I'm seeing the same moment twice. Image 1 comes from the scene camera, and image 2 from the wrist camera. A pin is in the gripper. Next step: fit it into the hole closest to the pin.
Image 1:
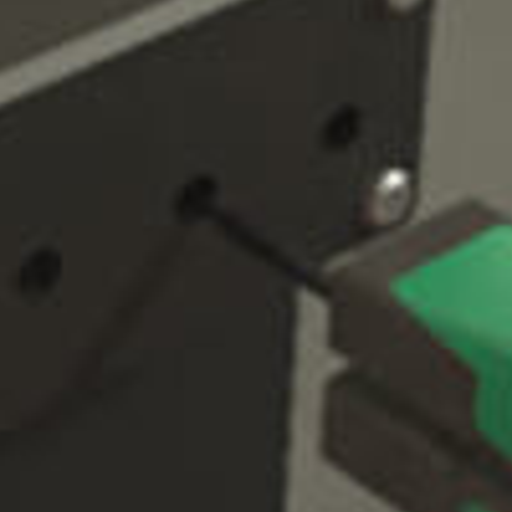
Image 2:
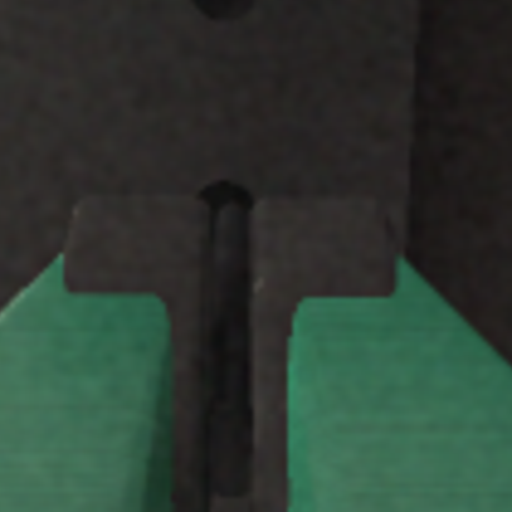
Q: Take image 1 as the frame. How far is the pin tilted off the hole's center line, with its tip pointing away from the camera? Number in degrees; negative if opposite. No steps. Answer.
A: 0
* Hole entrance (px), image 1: (194,201)
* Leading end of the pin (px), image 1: (202,205)
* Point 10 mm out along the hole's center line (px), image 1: (290,263)
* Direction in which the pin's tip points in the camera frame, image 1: [-0.72, -0.47, 0.52]
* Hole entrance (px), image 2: (223,212)
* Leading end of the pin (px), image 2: (232,203)
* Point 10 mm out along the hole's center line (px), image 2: (222,268)
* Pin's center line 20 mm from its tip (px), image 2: (231,326)
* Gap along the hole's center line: 0.2 mm
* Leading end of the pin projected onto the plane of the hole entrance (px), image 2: (232,202)
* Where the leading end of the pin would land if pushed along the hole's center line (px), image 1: (201,204)

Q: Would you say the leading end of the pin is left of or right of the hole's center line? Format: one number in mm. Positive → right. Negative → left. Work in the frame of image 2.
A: +0.6

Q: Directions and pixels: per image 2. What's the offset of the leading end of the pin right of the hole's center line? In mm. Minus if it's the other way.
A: +0.6
